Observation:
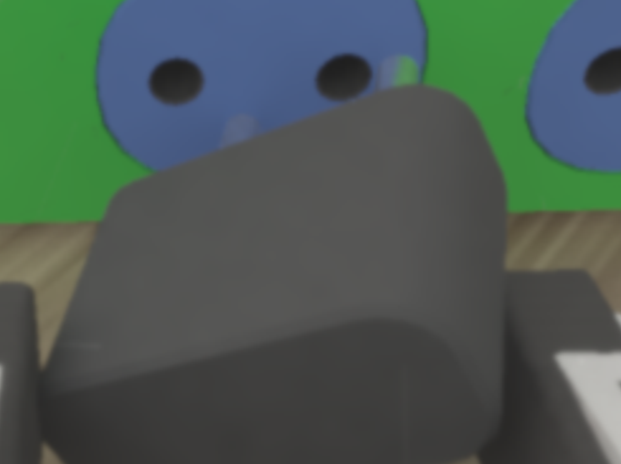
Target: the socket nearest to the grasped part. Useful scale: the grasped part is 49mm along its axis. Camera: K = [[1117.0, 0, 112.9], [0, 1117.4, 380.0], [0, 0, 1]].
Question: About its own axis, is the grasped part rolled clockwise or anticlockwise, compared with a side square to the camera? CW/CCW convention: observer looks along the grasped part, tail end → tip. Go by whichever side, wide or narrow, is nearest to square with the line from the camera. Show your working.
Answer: Across its tip, its midline runs from (229, 133) to (416, 63)
Square to the camera, that would run from (217, 81) to (421, 119)
So it's rolled about 36° anticlockwise
Answer: anticlockwise

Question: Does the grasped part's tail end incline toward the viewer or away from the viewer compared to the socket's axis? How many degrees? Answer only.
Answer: toward, 4°

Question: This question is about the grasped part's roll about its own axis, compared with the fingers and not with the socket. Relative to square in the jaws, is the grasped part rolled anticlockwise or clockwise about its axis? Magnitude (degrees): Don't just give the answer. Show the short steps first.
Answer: Across its tip, its midline runs from (229, 133) to (416, 63)
Square in the fingers, that would run from (217, 87) to (422, 112)
So it's rolled about 31° anticlockwise
Answer: anticlockwise, 31°

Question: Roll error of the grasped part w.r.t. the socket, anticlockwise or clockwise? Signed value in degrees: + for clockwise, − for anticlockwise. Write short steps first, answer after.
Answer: Across its tip, its midline runs from (229, 133) to (416, 63)
Matched to the socket, that would run from (217, 87) to (422, 112)
So it's rolled about 32° anticlockwise
Answer: -32

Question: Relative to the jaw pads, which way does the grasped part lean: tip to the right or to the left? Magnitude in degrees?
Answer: right, 14°

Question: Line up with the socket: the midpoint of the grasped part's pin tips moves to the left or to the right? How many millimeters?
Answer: left, 6.0 mm

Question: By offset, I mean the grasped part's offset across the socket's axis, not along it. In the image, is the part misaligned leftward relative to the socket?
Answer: No

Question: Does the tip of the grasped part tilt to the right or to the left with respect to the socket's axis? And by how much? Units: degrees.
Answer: right, 14°

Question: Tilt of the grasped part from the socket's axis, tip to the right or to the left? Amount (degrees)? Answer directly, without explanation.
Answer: right, 14°

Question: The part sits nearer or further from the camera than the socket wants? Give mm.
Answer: Further, 2.6 mm.

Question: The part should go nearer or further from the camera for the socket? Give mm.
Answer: Nearer, 2.6 mm.

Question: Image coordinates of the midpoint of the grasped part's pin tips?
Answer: (318, 100)

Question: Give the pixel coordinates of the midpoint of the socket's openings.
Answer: (259, 80)

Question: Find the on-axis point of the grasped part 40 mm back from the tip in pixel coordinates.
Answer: (261, 354)

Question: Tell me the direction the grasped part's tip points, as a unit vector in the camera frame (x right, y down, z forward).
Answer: [0.24, -0.73, 0.64]

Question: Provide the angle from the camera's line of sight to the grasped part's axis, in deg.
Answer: 34°

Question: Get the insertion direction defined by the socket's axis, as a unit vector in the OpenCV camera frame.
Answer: [0.00, -0.76, 0.65]

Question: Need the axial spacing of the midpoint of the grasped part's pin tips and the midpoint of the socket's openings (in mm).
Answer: 2.5 mm

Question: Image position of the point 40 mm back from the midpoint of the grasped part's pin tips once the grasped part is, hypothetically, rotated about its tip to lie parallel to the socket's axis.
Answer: (372, 366)

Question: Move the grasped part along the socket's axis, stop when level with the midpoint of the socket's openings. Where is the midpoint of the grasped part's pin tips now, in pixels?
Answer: (315, 87)
